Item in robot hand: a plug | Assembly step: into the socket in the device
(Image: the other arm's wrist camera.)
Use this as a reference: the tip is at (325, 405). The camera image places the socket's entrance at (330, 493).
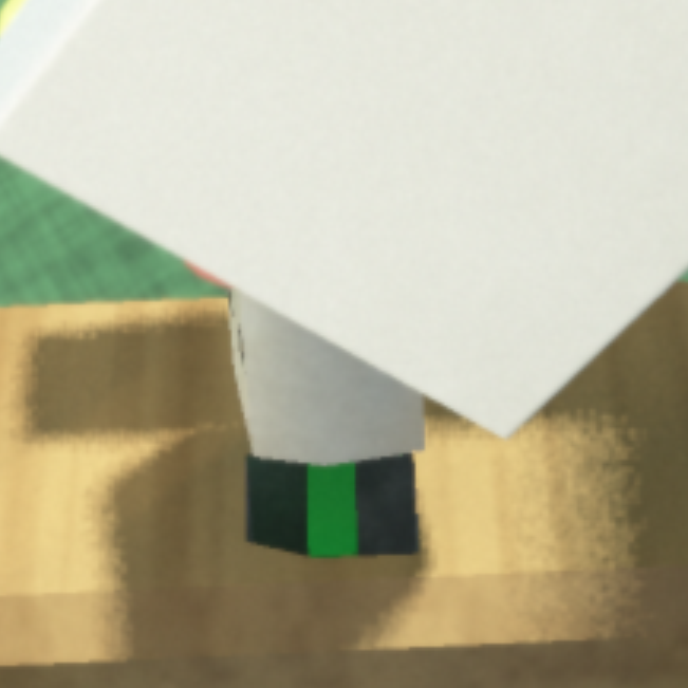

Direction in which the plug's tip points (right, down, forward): [0.01, 0.69, 0.72]
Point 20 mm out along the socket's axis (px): (308, 121)
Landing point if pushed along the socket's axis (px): (330, 490)
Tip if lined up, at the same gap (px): (325, 408)
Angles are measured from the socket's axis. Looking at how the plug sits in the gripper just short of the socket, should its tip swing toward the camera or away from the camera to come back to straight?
Its tip should swing 3° toward the camera.
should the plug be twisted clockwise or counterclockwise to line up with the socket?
clockwise
